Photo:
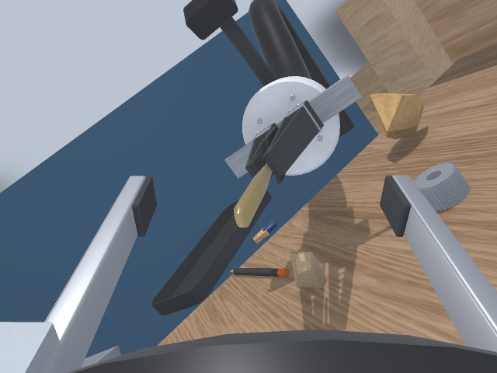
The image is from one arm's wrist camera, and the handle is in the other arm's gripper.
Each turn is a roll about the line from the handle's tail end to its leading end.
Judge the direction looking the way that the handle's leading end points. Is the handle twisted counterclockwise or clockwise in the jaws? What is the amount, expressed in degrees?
counterclockwise, 18°
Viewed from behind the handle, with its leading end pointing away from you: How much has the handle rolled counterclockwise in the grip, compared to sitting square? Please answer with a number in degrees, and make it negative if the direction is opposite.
18
